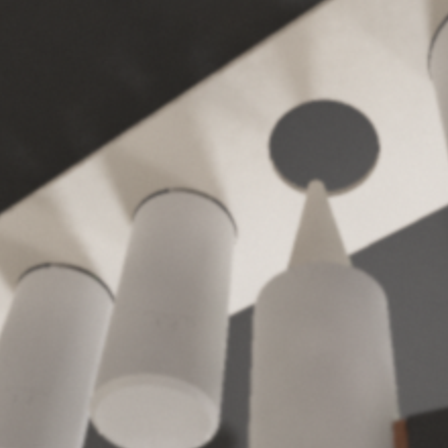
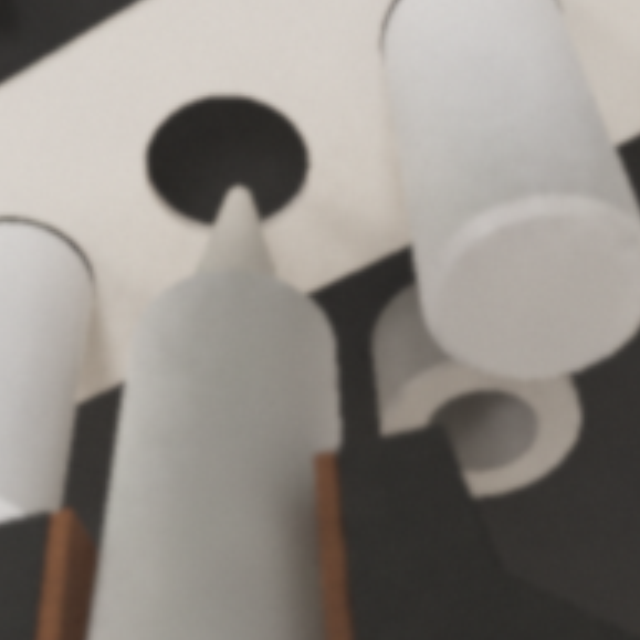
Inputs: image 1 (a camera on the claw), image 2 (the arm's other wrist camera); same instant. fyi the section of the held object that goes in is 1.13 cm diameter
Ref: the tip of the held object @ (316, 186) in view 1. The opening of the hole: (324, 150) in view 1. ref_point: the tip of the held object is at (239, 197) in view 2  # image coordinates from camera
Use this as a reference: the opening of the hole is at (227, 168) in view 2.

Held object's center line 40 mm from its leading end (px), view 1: (323, 399)
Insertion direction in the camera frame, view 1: [-0.02, -0.73, 0.68]
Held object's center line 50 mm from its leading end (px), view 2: (224, 567)
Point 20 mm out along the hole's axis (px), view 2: (223, 284)
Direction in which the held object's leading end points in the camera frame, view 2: [0.04, -0.61, 0.79]
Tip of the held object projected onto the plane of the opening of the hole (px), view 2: (239, 157)
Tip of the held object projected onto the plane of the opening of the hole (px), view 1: (315, 158)
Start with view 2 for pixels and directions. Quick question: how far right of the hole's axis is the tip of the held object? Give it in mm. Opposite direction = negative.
1.3
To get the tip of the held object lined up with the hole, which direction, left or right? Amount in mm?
Left, 1.3 mm
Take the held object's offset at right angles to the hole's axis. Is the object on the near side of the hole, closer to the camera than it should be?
Yes
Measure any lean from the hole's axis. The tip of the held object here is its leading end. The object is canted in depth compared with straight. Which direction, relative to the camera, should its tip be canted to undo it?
Toward the camera
